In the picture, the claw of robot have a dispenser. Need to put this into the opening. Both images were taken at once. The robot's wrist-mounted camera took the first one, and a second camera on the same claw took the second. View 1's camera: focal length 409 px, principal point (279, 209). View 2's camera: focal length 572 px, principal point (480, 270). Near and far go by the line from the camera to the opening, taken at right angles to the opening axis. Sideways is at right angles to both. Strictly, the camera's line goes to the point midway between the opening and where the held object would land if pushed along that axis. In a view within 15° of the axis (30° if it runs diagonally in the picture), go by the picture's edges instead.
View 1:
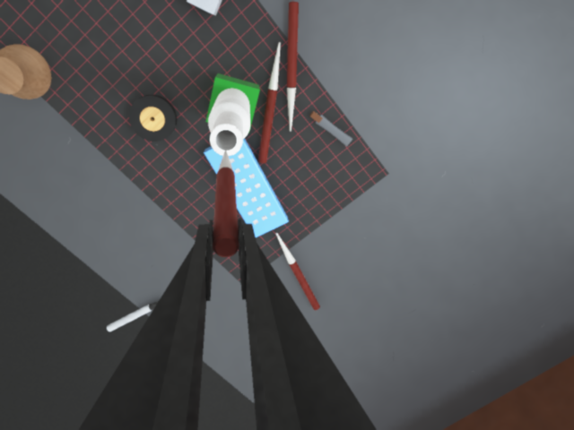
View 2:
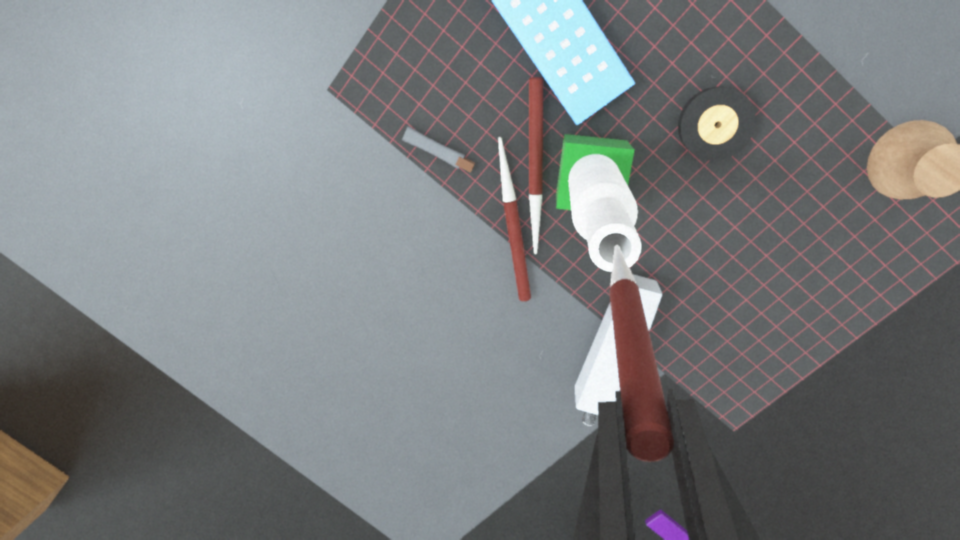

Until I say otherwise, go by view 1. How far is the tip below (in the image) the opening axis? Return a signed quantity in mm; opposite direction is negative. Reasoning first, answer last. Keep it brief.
Tip at (225, 151), opening at (226, 140)
Gap along the axis ≈ 11.1 mm
Pushed straight in, it lands at (226, 147)
Its miss has a component of 6.8 px toward the bottom of the picture
Scale that way ≈ 1.58 px/mm
Offset = 6.8 / 1.58 = 4.3 mm
Answer: 4.3

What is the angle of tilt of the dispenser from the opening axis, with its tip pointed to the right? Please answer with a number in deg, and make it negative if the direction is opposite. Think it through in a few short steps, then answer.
Tip at (225, 151)
50 mm back along its center line: (225, 180)
If it were straight, that would be at (220, 179)
The difference has a component of 4.8 px to the right
At about 2.07 px/mm, that's 4.8 / 2.07 = 2.3 mm
Its tail end leans asin(2.3 / 50) = 3° that way, so its tip points to the left
Answer: -3
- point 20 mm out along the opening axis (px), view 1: (224, 148)
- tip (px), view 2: (616, 247)
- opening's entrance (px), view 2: (615, 248)
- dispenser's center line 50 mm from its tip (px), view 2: (625, 301)
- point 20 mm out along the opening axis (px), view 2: (620, 266)
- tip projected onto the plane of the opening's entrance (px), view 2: (614, 238)

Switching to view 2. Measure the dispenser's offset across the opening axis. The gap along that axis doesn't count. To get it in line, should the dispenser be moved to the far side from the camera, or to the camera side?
To the far side from the camera, 4.3 mm.
